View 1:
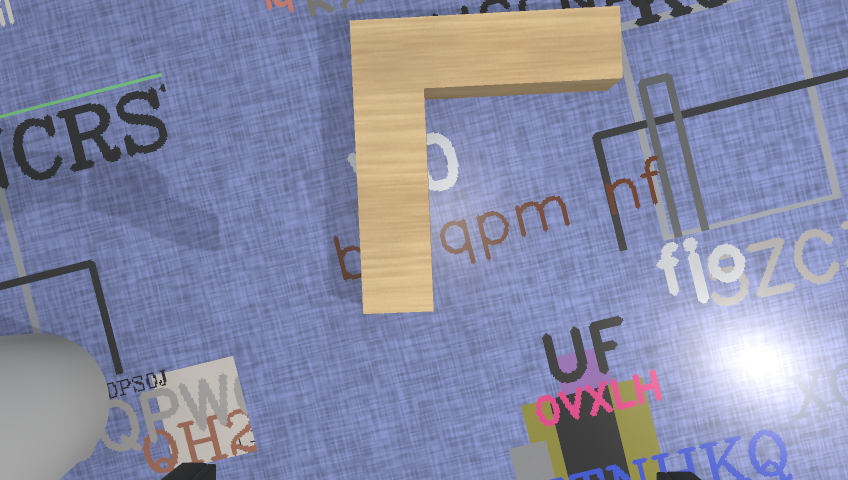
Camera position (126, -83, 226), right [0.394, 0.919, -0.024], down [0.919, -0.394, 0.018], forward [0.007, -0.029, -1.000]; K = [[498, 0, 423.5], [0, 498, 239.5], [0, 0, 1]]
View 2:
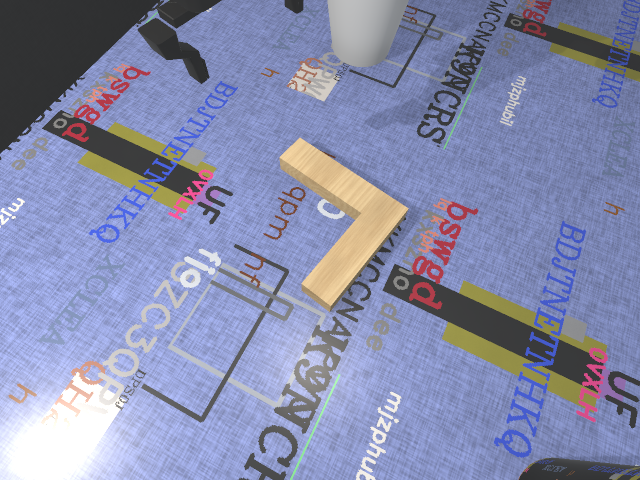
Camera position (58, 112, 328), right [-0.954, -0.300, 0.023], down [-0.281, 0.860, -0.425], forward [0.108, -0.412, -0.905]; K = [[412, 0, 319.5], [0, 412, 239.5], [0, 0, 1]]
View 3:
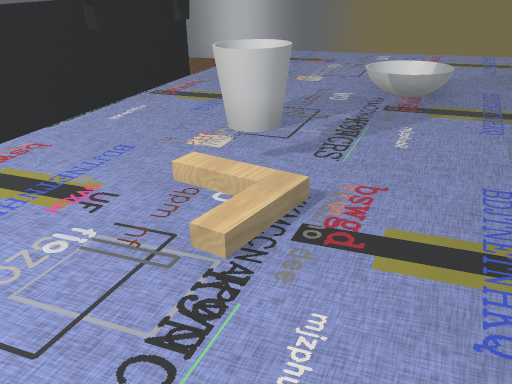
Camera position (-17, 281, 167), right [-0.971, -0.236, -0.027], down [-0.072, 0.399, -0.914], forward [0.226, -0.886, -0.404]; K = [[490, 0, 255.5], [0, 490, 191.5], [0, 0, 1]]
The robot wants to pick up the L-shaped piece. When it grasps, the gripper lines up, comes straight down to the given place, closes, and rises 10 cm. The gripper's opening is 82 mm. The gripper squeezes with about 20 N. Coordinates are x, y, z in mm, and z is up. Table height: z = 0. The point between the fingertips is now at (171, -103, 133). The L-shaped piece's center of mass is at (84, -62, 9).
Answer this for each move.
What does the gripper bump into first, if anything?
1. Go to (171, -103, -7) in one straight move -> The table
